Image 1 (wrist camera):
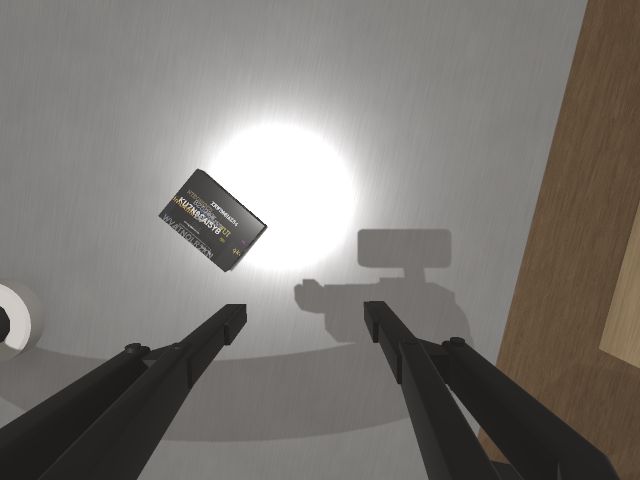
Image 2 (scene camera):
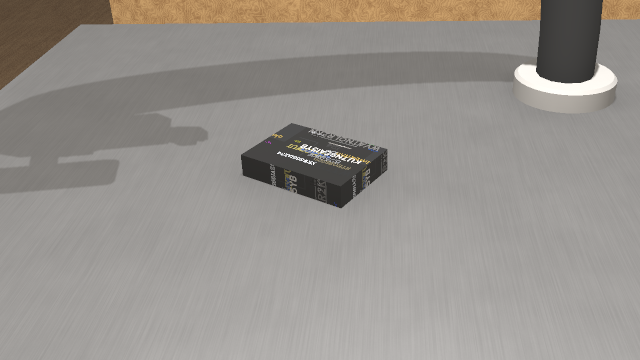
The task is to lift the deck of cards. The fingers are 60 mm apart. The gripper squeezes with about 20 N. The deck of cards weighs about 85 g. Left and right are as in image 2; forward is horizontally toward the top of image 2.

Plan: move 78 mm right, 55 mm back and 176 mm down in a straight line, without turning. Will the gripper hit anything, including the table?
Yes
